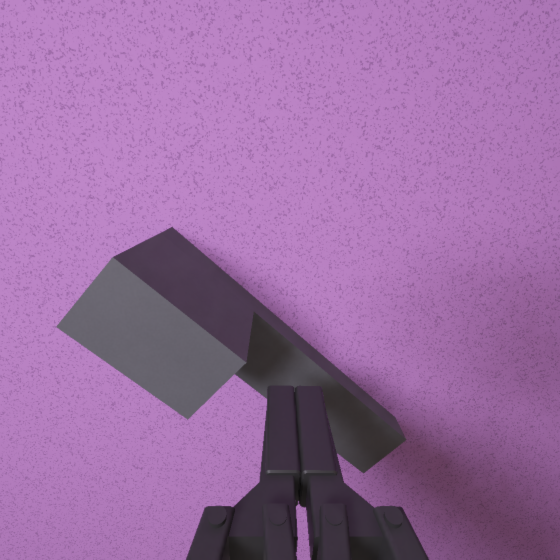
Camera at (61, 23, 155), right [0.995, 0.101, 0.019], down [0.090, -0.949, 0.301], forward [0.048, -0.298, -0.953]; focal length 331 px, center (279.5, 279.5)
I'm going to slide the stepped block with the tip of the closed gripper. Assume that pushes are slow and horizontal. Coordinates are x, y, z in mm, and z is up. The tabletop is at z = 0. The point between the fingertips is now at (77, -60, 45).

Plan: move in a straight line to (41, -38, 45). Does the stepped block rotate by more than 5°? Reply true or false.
false

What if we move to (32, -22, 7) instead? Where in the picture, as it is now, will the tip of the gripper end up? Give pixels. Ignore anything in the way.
(200, 271)

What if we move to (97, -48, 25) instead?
(338, 351)

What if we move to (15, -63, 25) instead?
(150, 368)

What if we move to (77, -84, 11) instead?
(284, 396)

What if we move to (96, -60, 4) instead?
(325, 352)

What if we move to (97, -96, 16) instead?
(320, 425)
